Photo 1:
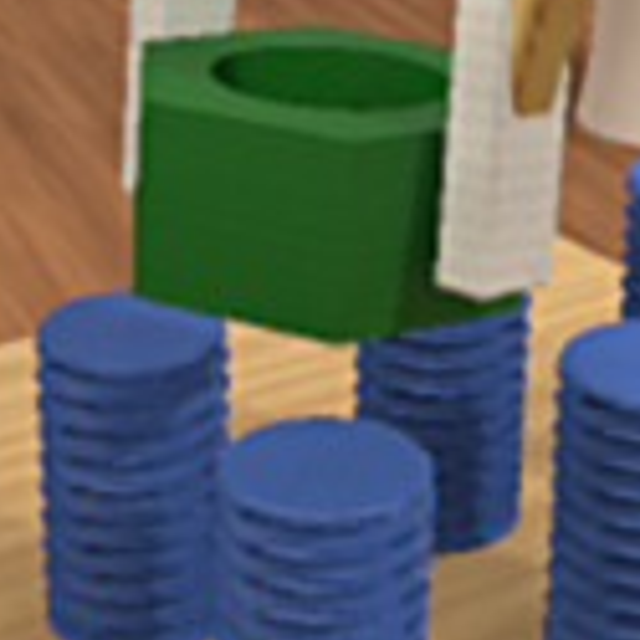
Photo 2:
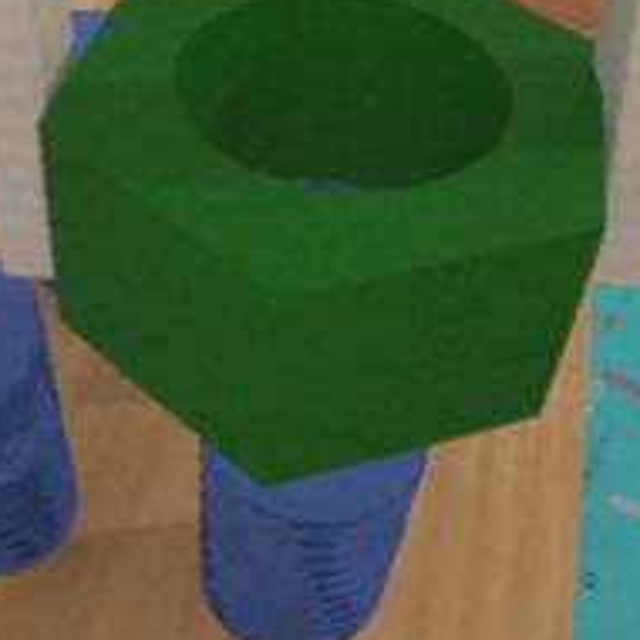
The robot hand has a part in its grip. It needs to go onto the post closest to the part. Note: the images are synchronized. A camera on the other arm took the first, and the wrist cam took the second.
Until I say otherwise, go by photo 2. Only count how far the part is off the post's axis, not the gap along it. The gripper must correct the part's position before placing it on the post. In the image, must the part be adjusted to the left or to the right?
To the right
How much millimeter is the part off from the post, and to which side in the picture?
1.2 mm to the left
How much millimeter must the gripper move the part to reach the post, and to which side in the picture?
1.2 mm to the right
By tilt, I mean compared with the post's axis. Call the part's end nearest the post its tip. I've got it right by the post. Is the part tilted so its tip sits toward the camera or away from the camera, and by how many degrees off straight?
Tip toward the camera, 4°
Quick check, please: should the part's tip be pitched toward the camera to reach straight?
No
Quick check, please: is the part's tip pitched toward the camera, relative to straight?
Yes
